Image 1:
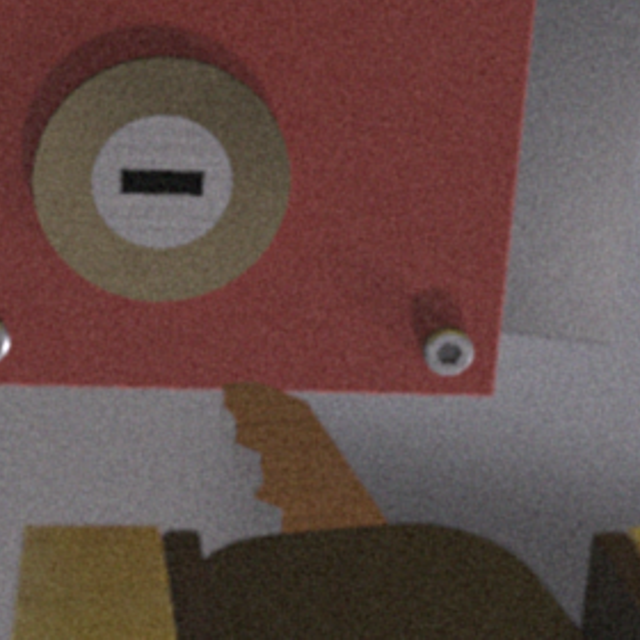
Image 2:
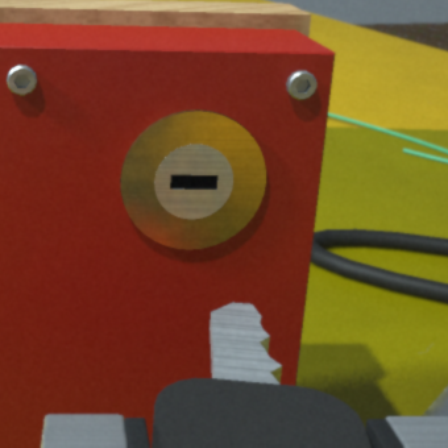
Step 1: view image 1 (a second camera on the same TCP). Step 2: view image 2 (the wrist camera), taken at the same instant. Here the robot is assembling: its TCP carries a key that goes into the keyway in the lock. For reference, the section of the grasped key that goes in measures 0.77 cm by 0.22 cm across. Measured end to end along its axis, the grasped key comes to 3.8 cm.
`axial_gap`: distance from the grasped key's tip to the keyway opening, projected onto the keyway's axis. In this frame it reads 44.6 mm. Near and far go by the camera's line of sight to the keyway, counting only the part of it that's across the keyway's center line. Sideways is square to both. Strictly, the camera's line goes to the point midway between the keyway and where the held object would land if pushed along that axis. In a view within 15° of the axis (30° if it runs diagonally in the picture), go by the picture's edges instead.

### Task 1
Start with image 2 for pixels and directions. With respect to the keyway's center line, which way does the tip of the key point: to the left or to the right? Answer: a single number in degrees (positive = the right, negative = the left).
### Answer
9
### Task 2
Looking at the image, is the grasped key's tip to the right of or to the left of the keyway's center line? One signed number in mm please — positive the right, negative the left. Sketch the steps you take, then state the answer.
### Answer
Tip at [241, 311], keyway at [193, 182]
Gap along the axis ≈ 44.6 mm
Pushed straight in, it lands at [178, 185]
Its miss has a component of 15.0 px to the left
Scale that way ≈ 5.84 px/mm
Offset = 15.0 / 5.84 = 2.6 mm
=> -2.6
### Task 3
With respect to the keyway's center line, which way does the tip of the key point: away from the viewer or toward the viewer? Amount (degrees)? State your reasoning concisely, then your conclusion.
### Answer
If it were straight, the key would be seen about 32° from end-on
It's seen about 27° from end-on
Its tail end leans 32 - 27 = 5° toward the viewer, so its tip points away from the viewer
=> Away, 5 degrees
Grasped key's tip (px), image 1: [237, 396]
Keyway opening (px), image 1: [161, 182]
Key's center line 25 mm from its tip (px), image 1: [372, 624]
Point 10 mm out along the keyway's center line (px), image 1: [168, 219]
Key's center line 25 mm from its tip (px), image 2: [257, 434]
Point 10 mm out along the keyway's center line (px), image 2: [205, 203]
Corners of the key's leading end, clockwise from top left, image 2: [232, 302], [252, 304], [250, 320], [231, 318]
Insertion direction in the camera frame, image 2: [-0.07, -0.28, 0.96]
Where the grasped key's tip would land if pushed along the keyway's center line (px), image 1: [188, 177]
